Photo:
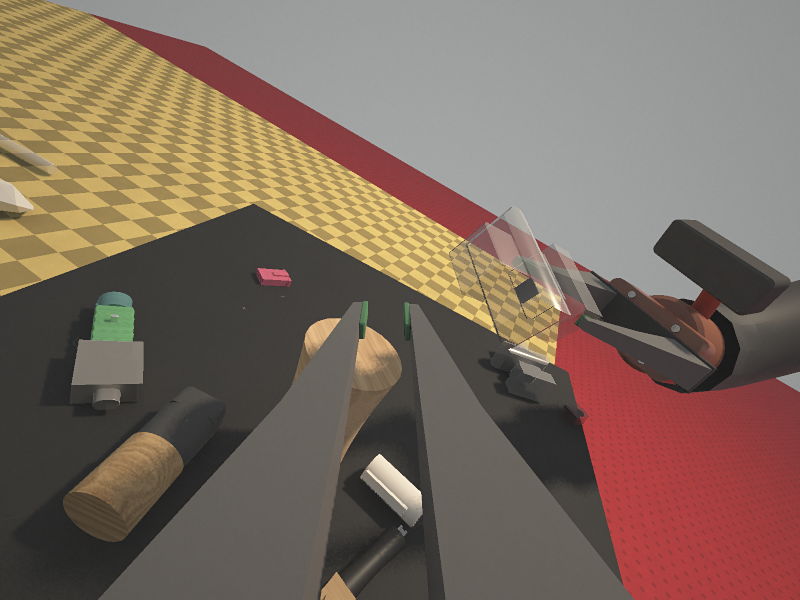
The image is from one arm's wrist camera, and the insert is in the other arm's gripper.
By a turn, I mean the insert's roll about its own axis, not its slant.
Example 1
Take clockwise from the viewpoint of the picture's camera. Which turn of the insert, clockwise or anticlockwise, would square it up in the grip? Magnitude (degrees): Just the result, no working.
19° anticlockwise
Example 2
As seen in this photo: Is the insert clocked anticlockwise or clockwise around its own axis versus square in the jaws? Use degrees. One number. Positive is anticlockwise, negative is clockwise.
-19
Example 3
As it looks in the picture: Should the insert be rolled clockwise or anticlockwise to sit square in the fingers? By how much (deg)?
19° anticlockwise
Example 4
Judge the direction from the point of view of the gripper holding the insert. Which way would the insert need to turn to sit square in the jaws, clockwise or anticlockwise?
clockwise
